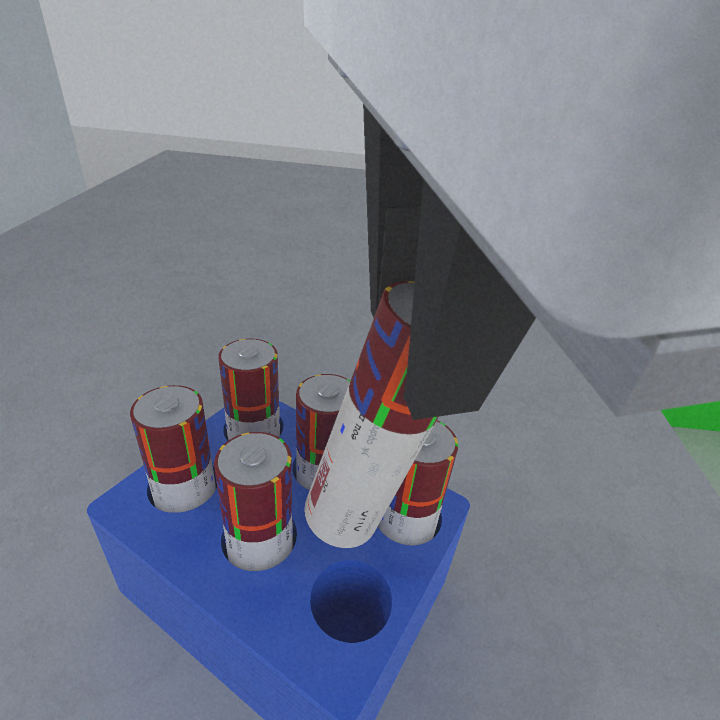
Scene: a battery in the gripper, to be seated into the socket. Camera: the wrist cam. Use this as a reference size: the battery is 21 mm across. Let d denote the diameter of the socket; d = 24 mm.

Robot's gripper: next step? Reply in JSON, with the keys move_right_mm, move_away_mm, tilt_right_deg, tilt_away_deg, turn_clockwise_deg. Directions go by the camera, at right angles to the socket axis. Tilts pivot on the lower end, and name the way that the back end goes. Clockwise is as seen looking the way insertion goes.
{"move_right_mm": 5.5, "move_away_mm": -10.4, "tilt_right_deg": -12, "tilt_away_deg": 2, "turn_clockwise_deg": 0}
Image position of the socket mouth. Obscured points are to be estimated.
(351, 598)
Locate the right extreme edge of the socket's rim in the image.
(392, 603)
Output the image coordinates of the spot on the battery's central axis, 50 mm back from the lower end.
(400, 384)
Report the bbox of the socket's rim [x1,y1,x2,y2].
[310, 560, 391, 642]
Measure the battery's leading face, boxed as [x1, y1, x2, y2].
[304, 481, 376, 548]
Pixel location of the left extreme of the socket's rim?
(310, 594)
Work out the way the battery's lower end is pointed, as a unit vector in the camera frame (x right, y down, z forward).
[-0.28, 0.76, 0.58]
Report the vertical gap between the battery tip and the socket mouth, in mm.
25 mm
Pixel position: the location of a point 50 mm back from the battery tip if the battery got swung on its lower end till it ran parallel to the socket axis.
(353, 371)
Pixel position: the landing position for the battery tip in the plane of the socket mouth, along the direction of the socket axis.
(336, 563)
